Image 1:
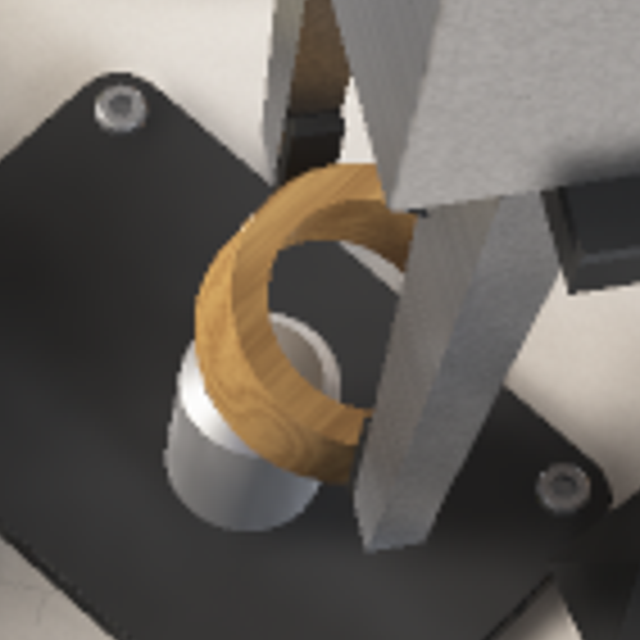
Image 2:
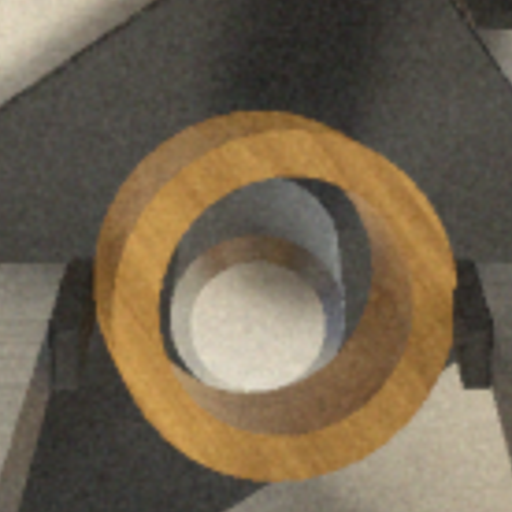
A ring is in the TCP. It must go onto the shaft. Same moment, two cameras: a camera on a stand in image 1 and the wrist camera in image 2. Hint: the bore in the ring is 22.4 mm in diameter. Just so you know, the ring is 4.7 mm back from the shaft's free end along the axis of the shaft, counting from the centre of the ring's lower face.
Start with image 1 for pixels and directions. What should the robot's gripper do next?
Swing the ring's rear end 12° left and 7° to the far side, pivoting on its leading end. Shift the ring 0.64 cm left and 0.31 cm to the near side. Then push it straight on.
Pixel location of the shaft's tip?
(262,375)
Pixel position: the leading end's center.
(333,342)
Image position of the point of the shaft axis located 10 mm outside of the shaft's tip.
(271,332)
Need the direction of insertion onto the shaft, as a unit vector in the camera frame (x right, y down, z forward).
[-0.06, 0.51, 0.86]
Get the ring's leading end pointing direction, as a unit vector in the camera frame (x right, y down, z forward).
[-0.24, 0.34, 0.91]
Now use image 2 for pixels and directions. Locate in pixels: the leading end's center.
(255,272)
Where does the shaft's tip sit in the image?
(257,326)
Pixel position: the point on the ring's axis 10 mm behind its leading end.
(277,295)
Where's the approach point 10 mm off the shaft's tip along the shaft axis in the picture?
(257,368)
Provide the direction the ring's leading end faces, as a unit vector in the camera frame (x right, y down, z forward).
[-0.20, -0.03, 0.98]
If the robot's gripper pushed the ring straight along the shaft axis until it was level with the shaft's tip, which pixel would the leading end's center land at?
(255,255)
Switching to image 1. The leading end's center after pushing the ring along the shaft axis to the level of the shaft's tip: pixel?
(328,363)
